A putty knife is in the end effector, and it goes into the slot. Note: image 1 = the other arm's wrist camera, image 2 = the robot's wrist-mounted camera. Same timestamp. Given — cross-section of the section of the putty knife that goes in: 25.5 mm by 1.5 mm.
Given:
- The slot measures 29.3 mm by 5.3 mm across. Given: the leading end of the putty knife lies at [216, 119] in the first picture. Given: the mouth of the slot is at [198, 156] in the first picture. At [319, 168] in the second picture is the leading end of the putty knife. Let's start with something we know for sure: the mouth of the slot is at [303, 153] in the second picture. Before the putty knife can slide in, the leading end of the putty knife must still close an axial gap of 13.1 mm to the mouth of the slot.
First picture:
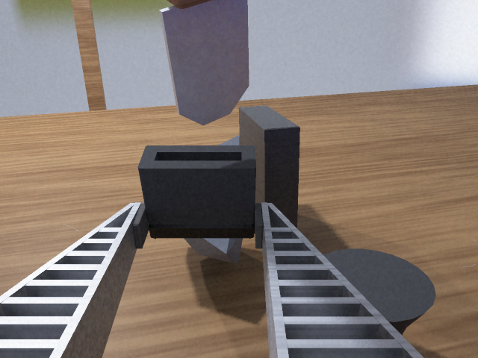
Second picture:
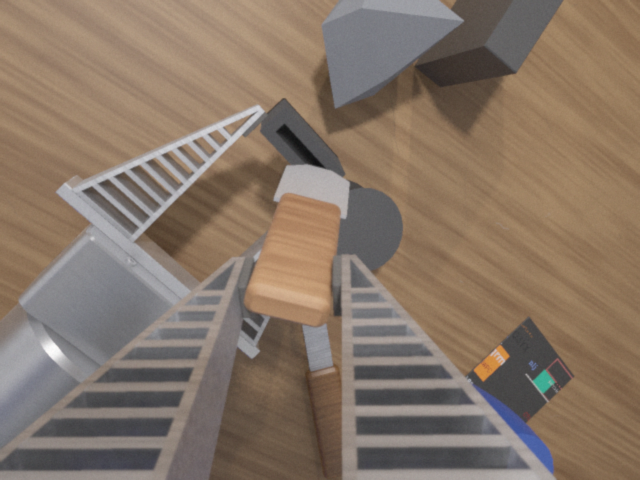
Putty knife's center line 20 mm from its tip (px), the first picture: [211, 63]
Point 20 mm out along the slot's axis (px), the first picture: [194, 101]
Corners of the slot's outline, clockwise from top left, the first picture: [156, 152], [241, 152], [241, 160], [154, 160]
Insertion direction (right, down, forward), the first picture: [0.00, 0.81, 0.59]
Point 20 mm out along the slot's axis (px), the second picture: [306, 164]
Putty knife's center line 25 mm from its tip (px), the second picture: [313, 192]
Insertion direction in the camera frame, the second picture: [-0.08, -0.38, 0.92]
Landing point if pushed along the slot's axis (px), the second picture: [317, 160]
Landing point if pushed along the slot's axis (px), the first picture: [217, 153]
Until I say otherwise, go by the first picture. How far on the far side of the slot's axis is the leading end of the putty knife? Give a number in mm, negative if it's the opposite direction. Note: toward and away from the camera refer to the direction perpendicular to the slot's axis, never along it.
1.3
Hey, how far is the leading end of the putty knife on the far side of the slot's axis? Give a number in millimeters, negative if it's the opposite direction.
1.3
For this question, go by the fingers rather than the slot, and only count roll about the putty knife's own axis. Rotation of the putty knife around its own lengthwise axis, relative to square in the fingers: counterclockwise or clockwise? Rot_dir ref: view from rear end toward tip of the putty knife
Clockwise
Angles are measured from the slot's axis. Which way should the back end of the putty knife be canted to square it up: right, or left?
It should be canted right.
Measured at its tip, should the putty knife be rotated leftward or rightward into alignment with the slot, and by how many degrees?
Leftward, 3°
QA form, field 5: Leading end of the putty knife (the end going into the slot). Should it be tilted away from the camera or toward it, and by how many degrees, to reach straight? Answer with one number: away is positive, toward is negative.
-10°
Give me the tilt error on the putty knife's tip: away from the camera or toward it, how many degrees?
Away from the camera, 10°
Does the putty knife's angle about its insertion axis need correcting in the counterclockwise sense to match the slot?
No.
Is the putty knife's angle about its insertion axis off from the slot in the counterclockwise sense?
Yes.
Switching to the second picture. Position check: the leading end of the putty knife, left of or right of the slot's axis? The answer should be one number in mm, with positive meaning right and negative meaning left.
5.7
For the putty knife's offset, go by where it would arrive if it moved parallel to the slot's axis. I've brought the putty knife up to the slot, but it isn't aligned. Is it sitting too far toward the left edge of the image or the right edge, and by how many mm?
The right edge, 5.7 mm
